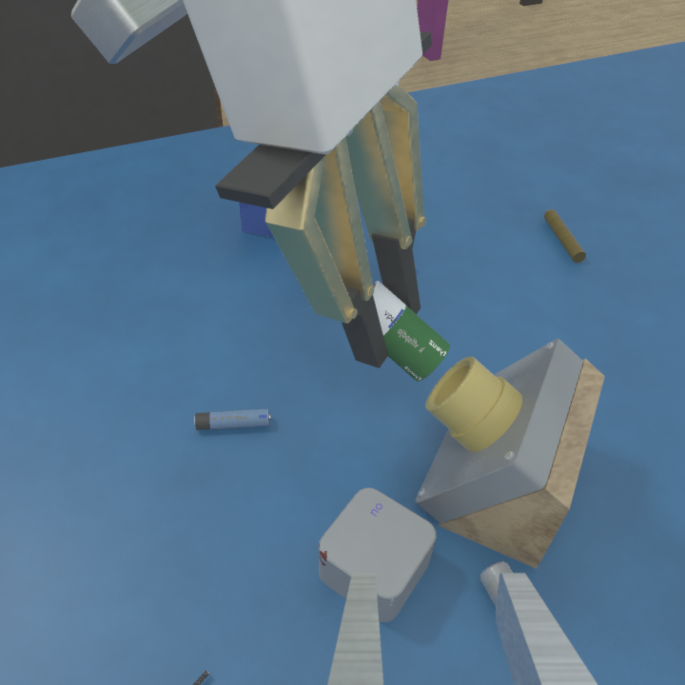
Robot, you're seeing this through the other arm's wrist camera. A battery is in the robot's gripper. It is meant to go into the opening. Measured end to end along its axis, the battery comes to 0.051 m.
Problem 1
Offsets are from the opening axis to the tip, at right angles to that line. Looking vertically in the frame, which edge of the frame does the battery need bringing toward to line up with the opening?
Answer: The bottom edge
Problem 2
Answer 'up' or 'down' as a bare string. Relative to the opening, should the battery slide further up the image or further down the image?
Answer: down
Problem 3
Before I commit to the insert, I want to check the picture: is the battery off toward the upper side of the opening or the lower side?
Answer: It's off toward the upper side in the picture.
